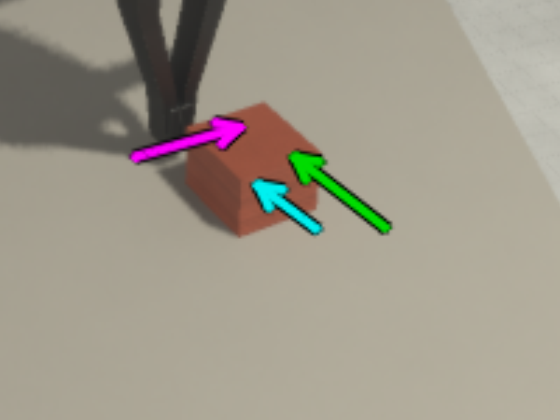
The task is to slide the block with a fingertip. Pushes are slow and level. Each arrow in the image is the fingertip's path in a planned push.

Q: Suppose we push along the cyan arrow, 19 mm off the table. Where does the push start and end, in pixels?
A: From [316, 229] to [258, 185]

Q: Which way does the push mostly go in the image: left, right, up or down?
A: left

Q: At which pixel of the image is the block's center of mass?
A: [251, 168]

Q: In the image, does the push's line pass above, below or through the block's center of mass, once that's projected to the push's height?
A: Below it

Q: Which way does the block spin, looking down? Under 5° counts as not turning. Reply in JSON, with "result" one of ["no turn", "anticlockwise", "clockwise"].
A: {"result": "clockwise"}
